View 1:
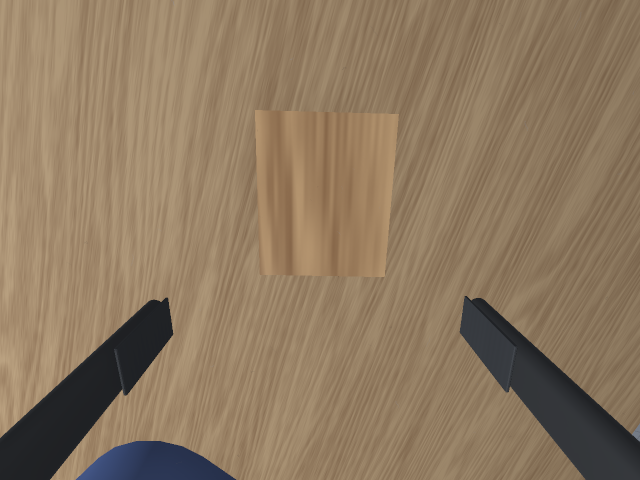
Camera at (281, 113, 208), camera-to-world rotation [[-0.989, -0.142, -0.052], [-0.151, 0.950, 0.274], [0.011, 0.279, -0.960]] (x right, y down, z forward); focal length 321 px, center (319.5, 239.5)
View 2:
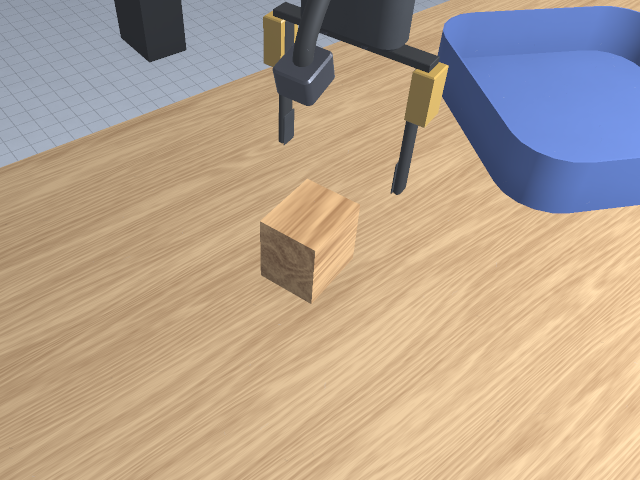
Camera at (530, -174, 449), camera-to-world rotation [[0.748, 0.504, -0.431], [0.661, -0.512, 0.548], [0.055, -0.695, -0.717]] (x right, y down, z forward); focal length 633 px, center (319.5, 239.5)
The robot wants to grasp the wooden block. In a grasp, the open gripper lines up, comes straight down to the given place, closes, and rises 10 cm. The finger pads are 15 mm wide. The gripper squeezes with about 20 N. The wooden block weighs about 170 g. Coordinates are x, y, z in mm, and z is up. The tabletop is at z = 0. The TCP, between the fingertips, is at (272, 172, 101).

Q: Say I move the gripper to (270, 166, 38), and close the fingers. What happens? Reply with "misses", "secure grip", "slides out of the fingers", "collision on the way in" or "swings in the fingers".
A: secure grip
